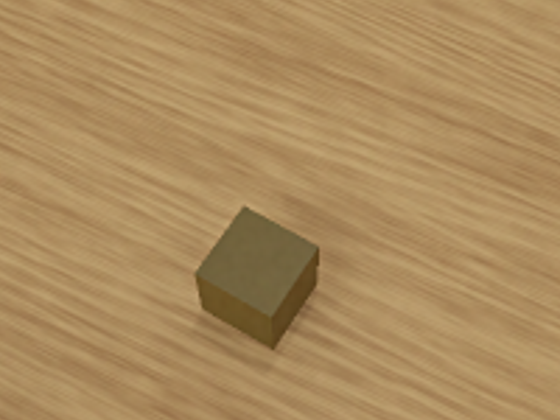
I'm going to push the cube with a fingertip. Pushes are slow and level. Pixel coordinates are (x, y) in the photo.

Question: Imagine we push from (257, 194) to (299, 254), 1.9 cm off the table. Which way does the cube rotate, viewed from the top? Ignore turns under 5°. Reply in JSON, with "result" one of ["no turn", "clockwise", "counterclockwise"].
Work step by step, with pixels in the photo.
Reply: In the photo, it goes mostly down.
The center of mass is at (258, 278).
The push's line passes right of the center of mass.
Pushing down, right of the center of mass, turns it clockwise.
Answer: {"result": "clockwise"}
